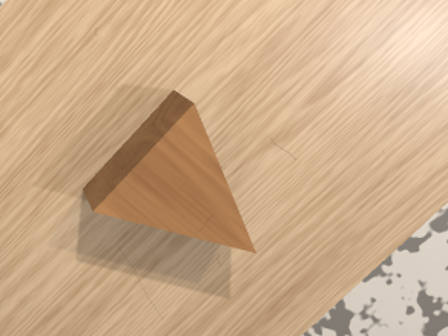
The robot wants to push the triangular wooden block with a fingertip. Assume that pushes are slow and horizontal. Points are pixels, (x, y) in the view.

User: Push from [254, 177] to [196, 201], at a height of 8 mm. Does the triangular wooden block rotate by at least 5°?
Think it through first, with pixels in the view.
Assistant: In the view, it goes mostly left.
The center of mass is at [171, 179]. Projected to the push's height, it's at [167, 175].
The push's line passes below the center of mass.
Pushing left, below the center of mass, turns it clockwise.
Answer: Yes.
